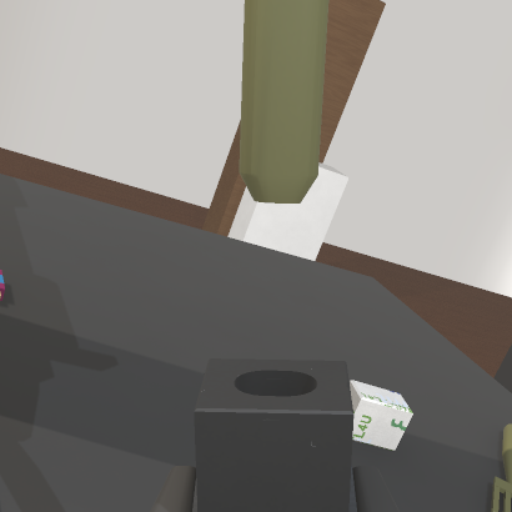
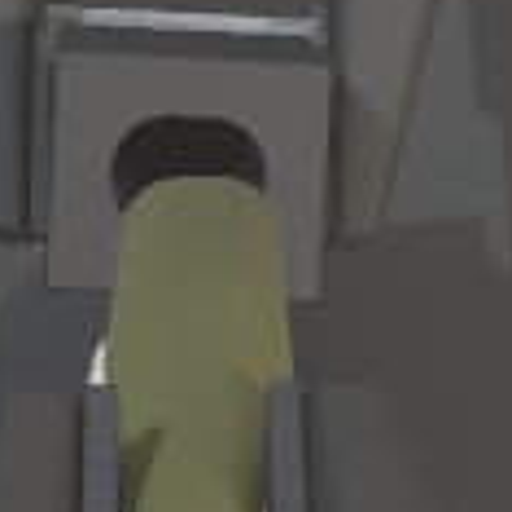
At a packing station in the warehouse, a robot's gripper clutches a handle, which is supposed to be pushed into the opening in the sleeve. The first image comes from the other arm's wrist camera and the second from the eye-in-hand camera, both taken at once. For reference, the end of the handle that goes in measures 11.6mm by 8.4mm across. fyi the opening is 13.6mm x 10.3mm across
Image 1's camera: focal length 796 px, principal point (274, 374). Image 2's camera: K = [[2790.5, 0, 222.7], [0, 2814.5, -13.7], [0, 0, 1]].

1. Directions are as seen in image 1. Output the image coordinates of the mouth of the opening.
(275, 382)

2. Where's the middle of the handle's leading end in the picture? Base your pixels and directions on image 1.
(277, 201)

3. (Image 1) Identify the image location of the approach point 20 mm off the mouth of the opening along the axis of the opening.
(276, 263)

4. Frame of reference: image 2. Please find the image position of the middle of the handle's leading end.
(201, 221)

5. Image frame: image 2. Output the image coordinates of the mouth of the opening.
(188, 176)

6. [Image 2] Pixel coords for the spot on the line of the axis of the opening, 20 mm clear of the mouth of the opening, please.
(197, 205)

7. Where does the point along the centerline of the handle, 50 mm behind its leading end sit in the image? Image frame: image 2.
(196, 413)

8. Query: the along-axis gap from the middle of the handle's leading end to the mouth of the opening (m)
0.0293 m

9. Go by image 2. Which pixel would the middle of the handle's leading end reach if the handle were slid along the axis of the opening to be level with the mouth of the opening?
(188, 177)

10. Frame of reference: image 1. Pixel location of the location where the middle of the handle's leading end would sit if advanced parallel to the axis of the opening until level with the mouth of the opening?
(275, 382)

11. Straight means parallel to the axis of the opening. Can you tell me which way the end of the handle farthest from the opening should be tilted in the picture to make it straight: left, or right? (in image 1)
Left

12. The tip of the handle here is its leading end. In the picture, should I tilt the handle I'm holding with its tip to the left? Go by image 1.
No

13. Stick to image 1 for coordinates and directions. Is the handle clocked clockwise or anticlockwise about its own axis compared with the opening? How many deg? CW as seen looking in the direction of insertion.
anticlockwise, 4°

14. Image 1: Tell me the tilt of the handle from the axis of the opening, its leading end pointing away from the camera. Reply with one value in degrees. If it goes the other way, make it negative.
-5

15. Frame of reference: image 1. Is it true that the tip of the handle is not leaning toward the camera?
No
